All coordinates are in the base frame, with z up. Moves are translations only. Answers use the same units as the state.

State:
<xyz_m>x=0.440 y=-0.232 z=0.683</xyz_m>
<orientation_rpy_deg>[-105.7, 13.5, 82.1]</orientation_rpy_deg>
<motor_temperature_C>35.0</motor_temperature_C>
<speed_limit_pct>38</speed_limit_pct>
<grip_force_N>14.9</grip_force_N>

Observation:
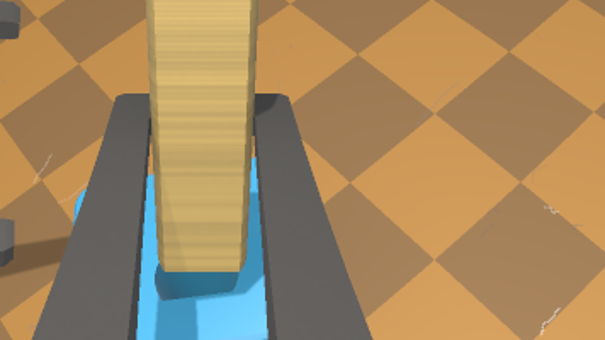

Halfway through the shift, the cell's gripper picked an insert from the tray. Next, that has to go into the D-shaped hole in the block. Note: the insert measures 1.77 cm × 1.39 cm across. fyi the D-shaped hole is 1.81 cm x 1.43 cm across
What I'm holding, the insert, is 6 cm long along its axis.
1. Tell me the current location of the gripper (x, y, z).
x=0.440 y=-0.232 z=0.683
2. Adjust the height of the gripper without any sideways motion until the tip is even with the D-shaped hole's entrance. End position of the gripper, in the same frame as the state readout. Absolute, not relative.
x=0.440 y=-0.232 z=0.675
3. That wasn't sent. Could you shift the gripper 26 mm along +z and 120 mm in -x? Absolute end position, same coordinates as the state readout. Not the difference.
x=0.320 y=-0.232 z=0.709
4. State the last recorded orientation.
[-105.7, 13.5, 82.1]
